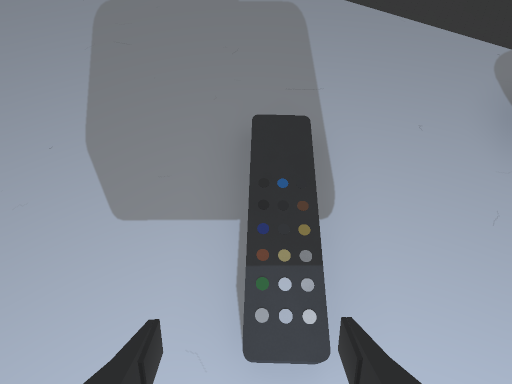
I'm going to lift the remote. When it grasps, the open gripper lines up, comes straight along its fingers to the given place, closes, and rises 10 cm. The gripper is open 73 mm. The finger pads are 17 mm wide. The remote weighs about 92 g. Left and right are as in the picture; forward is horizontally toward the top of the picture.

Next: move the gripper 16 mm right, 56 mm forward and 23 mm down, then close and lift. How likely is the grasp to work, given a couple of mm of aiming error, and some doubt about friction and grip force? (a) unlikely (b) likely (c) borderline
c

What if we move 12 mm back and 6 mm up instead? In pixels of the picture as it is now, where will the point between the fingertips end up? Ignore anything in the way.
(250, 368)

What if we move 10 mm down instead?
(250, 337)
